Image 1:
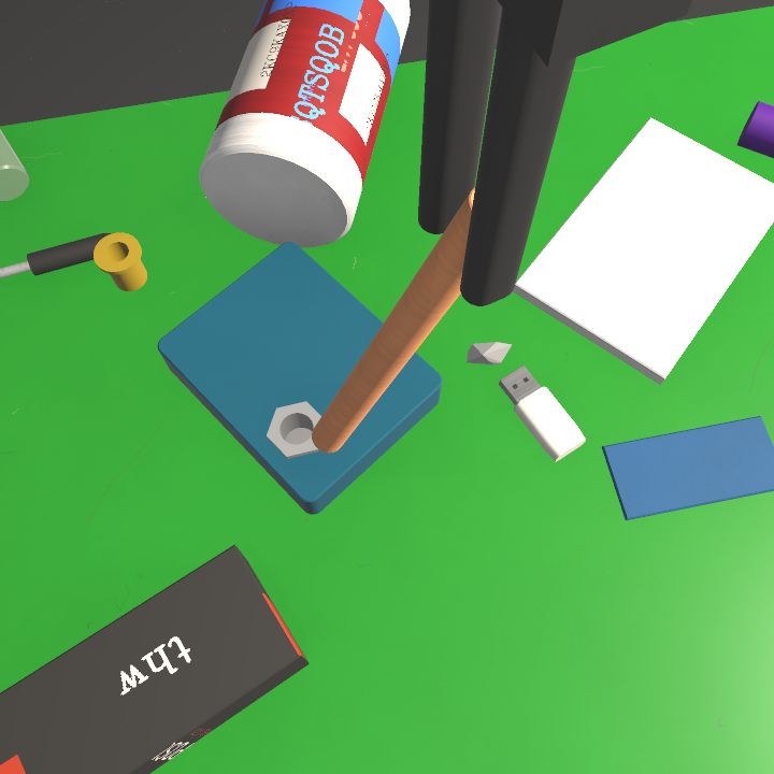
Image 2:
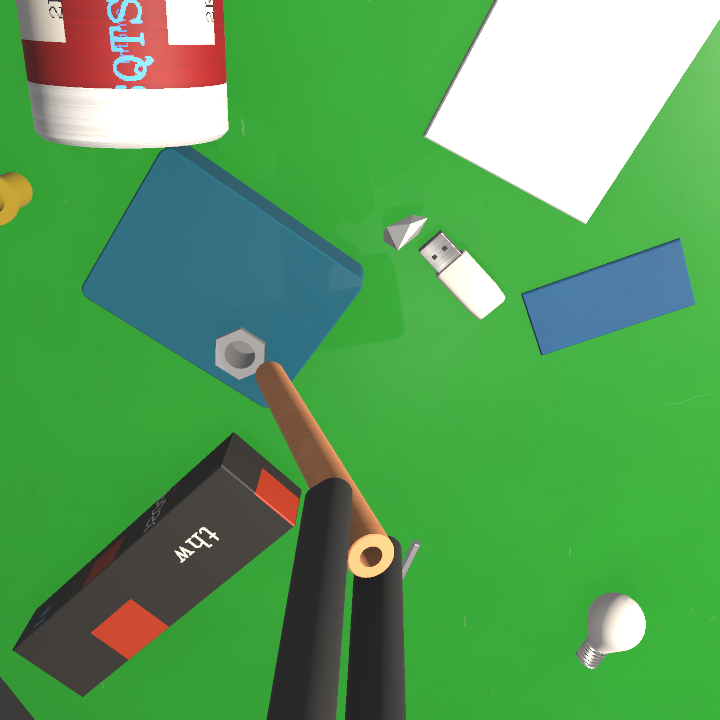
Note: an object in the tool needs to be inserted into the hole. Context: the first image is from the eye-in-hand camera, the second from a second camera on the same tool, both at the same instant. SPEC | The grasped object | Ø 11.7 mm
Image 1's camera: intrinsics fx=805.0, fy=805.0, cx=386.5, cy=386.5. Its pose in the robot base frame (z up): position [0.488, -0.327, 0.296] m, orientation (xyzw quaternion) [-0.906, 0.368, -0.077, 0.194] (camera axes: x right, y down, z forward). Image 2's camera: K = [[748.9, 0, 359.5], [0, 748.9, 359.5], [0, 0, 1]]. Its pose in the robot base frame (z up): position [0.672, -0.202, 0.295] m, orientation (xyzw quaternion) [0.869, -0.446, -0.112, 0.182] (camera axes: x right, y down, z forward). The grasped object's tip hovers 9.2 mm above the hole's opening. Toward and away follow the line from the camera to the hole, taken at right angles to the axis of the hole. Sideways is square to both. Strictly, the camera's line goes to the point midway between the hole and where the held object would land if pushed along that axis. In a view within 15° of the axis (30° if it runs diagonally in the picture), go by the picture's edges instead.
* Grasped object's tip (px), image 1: [327, 437]
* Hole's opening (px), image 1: [296, 428]
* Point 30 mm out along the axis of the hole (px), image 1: [287, 396]
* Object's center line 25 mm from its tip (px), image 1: [348, 408]
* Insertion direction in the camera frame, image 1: [0.00, 0.41, 0.91]
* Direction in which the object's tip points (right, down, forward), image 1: [-0.33, 0.42, 0.84]
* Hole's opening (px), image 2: [239, 354]
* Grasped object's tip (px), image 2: [269, 375]
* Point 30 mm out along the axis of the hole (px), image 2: [225, 388]
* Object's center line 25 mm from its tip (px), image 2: [281, 397]
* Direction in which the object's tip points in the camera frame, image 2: [-0.29, -0.30, 0.91]
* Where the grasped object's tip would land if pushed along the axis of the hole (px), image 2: [272, 365]
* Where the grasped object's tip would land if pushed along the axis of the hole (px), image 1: [329, 446]

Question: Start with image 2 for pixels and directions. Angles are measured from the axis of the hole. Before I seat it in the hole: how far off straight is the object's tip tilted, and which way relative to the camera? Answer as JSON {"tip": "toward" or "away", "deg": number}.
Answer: {"tip": "away", "deg": 13.0}

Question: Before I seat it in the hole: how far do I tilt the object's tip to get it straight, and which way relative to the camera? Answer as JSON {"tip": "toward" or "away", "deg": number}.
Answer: {"tip": "toward", "deg": 13.0}

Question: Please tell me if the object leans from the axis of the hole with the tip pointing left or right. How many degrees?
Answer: 14.9° left

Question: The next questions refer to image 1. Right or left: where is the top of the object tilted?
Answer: right

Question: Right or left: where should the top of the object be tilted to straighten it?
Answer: left

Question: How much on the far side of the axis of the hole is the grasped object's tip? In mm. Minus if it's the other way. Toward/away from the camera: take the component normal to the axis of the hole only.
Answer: -10

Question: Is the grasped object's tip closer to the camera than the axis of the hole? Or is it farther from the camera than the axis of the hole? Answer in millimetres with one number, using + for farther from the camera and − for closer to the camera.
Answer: -10
